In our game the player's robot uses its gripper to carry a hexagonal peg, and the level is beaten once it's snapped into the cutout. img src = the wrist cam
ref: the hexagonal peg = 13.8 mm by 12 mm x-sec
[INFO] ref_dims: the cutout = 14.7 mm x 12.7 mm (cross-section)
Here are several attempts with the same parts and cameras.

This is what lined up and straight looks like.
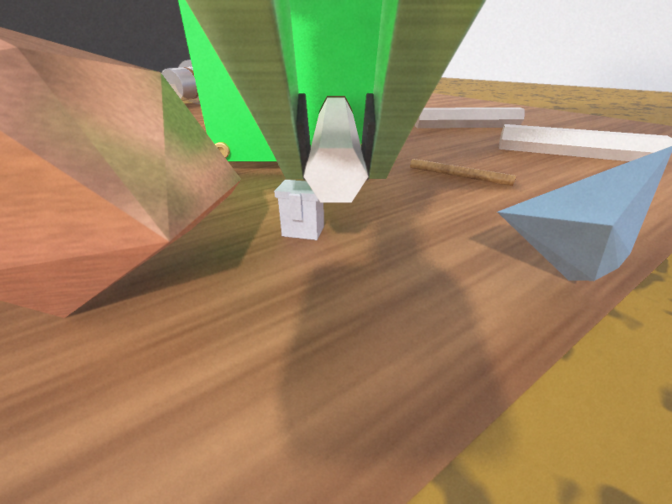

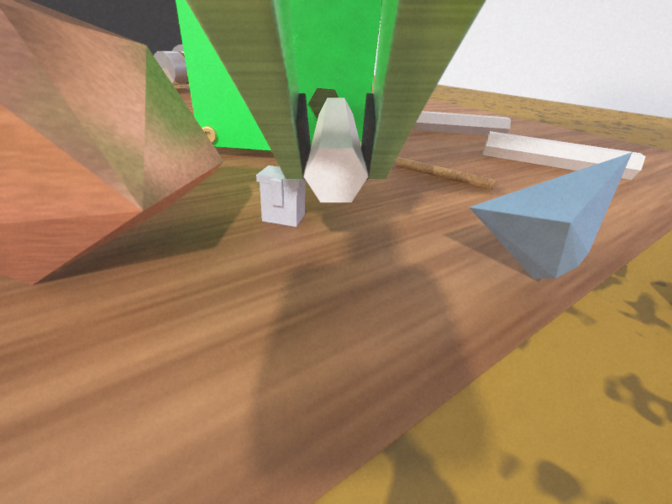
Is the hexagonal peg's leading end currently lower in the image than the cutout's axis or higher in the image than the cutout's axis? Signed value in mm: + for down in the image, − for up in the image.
+2.2
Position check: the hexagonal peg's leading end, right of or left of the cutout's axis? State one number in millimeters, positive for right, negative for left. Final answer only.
+4.5
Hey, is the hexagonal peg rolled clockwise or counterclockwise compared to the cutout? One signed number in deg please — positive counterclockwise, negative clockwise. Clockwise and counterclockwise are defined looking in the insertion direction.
+4
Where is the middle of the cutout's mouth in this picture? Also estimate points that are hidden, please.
(325, 105)

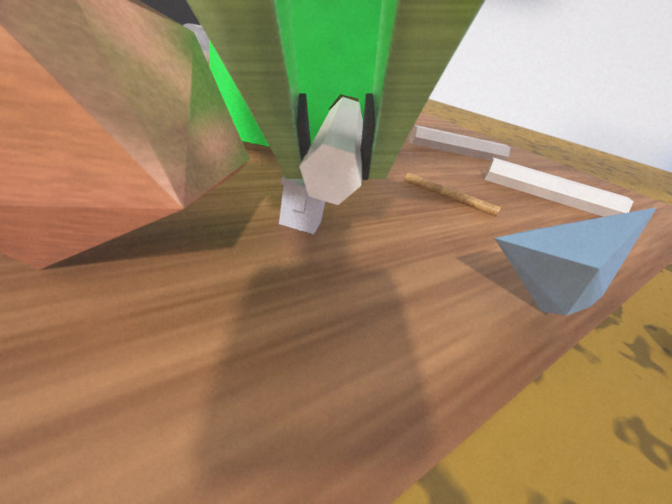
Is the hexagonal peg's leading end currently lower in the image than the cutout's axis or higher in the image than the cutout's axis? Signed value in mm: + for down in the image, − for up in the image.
+0.2
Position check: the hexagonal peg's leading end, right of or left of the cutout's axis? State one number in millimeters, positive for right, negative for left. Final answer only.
+0.2
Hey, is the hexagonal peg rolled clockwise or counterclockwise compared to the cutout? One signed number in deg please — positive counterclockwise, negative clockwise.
-5
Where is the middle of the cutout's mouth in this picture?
(345, 112)

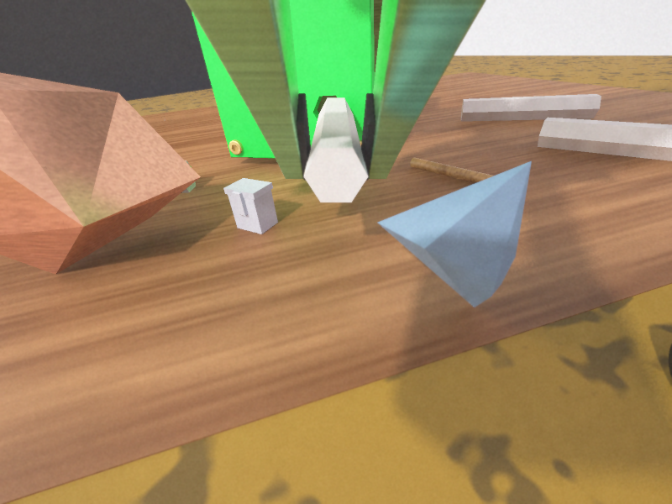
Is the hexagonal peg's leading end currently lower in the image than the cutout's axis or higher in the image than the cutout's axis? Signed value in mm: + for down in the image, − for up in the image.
-0.9
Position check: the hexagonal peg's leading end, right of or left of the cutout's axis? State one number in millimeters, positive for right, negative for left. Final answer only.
+5.2
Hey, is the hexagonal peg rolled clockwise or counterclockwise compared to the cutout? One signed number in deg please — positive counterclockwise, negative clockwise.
-4
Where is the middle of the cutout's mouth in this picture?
(328, 112)

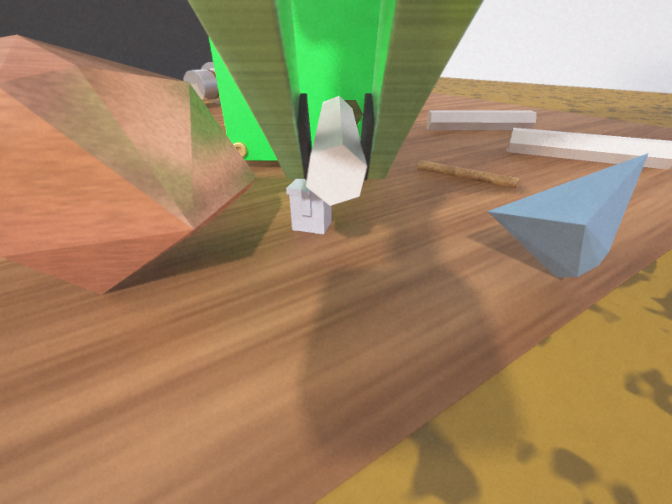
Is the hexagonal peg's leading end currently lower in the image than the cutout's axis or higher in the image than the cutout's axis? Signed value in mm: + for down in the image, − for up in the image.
-2.6
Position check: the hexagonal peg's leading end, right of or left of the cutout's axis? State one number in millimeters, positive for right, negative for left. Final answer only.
-4.3
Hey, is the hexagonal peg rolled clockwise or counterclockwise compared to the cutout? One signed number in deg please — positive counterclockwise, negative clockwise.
+19
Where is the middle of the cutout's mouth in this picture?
(347, 115)

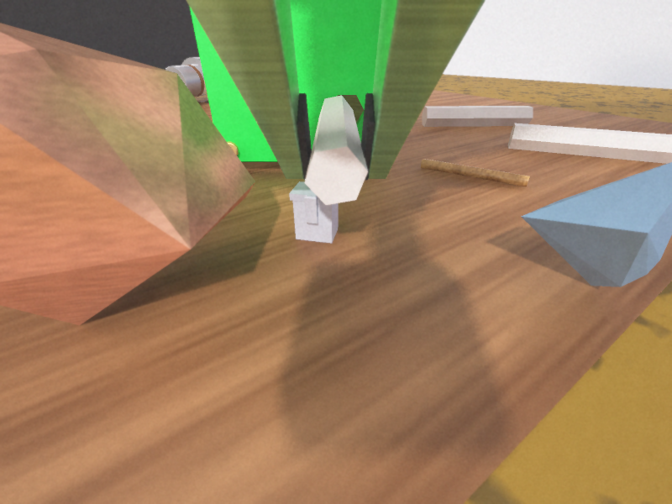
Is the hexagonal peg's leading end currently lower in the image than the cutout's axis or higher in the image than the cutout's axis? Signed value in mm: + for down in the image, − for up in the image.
+0.1
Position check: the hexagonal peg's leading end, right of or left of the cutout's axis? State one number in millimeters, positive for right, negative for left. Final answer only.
-4.4
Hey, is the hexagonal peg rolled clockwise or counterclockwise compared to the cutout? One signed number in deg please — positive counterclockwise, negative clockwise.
+11
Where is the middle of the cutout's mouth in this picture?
(346, 112)

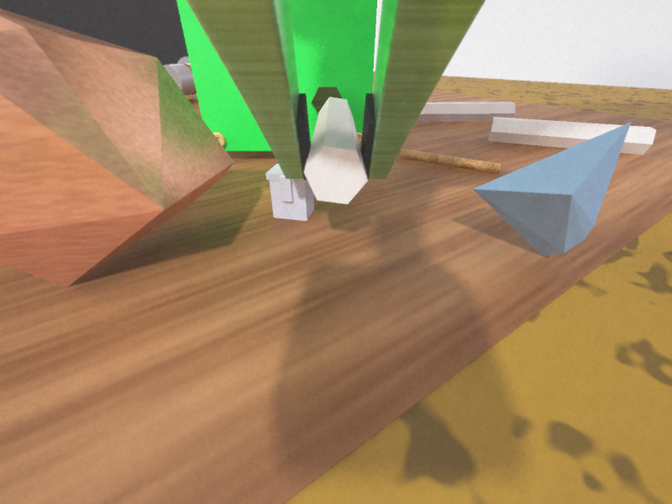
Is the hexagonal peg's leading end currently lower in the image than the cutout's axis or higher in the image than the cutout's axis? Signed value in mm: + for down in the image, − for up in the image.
+2.5
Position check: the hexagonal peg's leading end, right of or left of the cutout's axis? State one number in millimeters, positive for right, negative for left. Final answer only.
+3.5
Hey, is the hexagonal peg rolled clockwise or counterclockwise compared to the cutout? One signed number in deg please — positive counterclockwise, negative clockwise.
-8
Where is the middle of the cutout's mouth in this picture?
(327, 103)

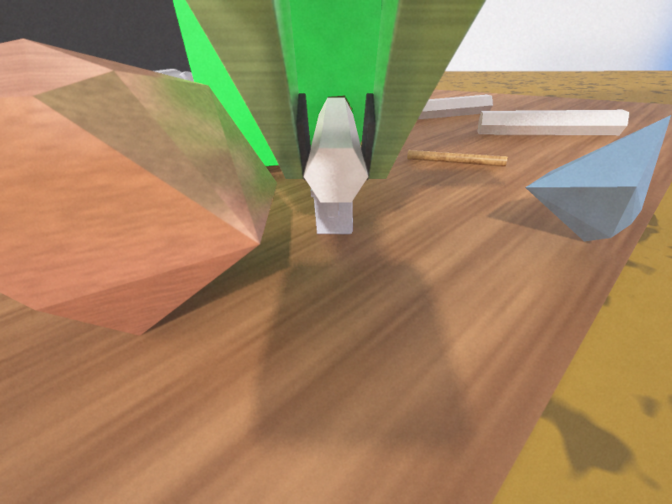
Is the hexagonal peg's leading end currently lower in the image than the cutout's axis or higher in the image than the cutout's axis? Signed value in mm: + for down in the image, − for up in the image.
-0.8
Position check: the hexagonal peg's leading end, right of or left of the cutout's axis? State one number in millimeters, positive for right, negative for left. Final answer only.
-1.9
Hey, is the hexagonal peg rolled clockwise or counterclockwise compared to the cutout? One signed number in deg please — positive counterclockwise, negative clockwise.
-3
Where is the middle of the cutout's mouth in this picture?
(337, 112)
